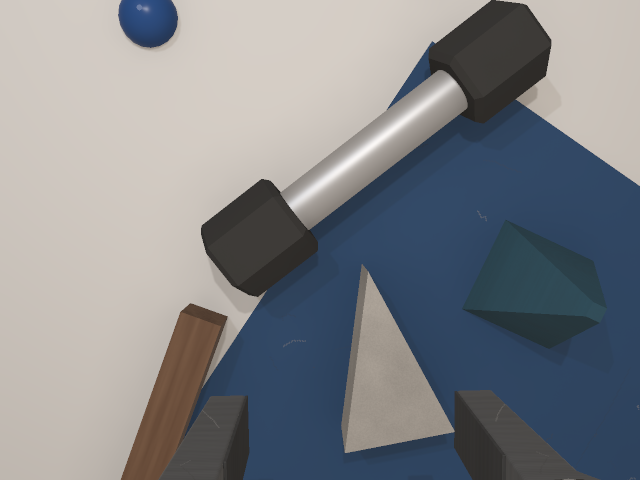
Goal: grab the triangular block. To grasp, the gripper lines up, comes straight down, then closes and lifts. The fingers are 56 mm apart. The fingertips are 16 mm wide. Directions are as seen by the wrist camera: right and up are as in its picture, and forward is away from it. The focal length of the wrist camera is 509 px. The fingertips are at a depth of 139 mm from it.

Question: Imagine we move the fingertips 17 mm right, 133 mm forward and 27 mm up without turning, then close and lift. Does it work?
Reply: Yes

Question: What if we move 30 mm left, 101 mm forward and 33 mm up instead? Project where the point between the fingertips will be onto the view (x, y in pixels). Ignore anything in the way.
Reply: (274, 274)

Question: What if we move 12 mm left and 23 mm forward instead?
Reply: (309, 396)

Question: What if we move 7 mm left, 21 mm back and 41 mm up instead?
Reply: (328, 278)
